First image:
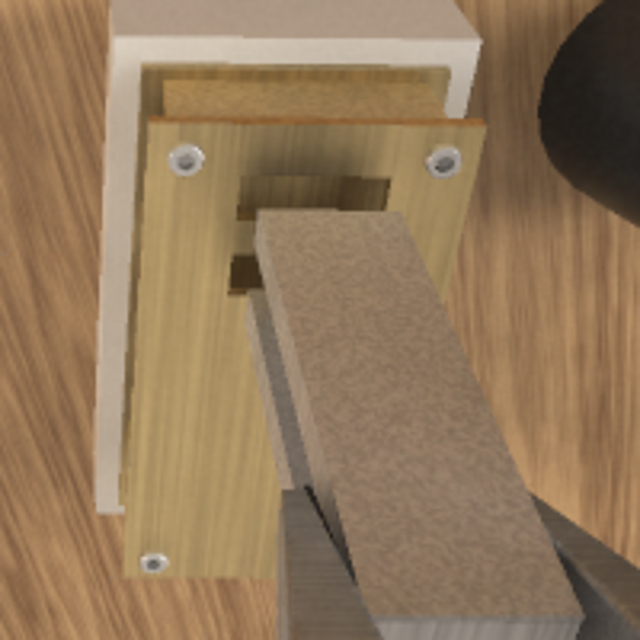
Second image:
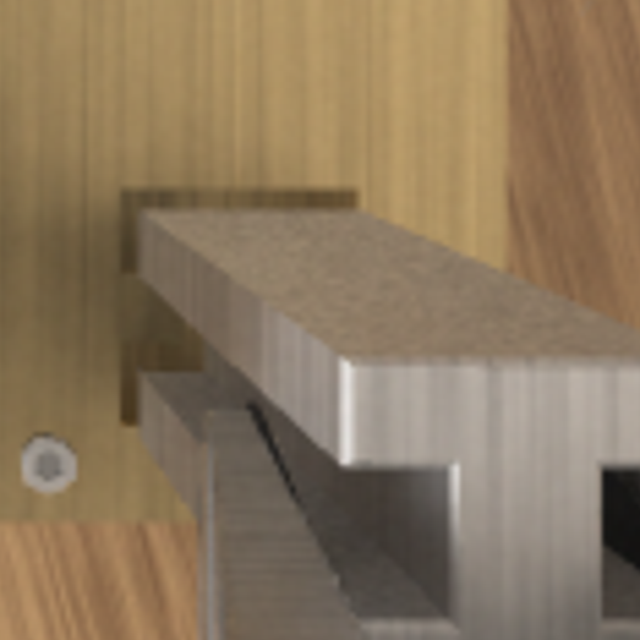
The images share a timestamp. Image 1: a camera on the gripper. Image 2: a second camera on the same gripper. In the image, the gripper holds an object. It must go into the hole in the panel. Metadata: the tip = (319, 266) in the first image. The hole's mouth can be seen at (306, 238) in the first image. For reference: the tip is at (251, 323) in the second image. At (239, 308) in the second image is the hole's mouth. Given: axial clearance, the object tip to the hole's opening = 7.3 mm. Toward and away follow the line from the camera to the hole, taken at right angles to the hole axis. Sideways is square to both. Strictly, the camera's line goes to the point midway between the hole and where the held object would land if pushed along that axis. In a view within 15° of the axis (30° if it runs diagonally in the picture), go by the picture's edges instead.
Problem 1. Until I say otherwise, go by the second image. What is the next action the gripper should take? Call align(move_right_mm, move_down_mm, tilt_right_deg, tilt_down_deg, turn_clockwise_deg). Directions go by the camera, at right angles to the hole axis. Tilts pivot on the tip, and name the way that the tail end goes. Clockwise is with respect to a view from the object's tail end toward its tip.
align(0.5, -0.1, 0, 0, 0)
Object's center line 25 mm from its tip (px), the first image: (356, 380)
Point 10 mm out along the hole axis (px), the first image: (319, 277)
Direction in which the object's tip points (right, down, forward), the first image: [0.00, -0.54, 0.84]
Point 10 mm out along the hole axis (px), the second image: (263, 327)
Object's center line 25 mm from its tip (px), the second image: (322, 381)
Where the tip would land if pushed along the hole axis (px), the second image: (234, 309)
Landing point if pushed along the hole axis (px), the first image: (310, 237)
